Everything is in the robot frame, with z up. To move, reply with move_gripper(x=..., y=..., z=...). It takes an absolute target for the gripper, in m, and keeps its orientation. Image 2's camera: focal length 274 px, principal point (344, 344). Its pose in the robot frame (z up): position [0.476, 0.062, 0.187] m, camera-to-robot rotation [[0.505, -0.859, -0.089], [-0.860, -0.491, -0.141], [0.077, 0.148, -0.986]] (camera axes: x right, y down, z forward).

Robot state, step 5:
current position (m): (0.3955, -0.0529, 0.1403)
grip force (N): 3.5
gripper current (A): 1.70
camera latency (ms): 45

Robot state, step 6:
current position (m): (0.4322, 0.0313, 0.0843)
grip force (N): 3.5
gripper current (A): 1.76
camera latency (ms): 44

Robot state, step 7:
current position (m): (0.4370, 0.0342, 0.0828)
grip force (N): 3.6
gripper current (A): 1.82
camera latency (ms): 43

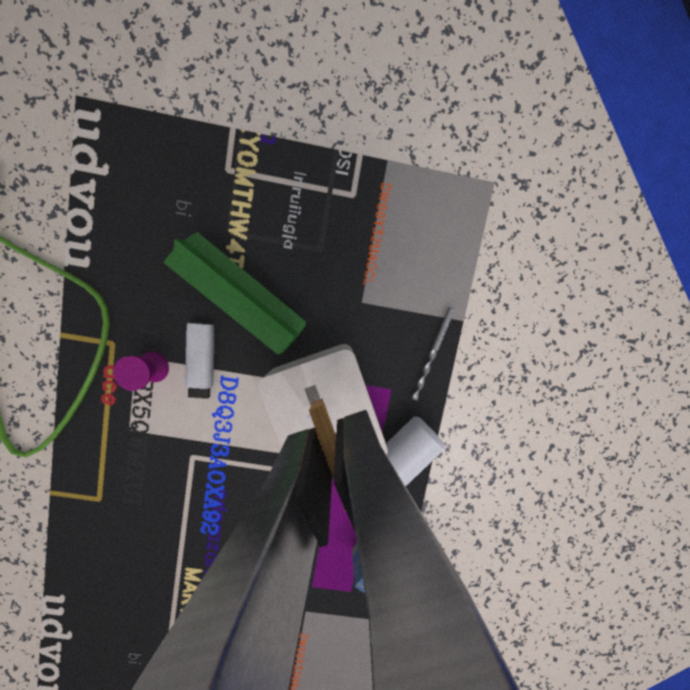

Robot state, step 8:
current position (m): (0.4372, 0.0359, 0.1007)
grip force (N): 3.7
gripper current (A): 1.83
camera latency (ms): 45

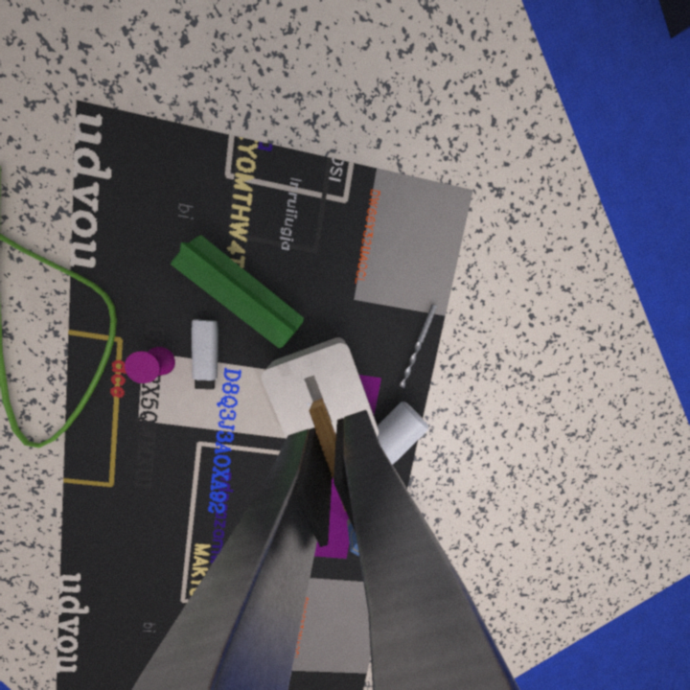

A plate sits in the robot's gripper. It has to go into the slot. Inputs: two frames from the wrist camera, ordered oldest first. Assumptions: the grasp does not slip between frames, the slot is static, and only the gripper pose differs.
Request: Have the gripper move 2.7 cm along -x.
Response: move_gripper(x=0.4102, y=0.0359, z=0.1007)

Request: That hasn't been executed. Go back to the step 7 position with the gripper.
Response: move_gripper(x=0.4370, y=0.0342, z=0.0828)
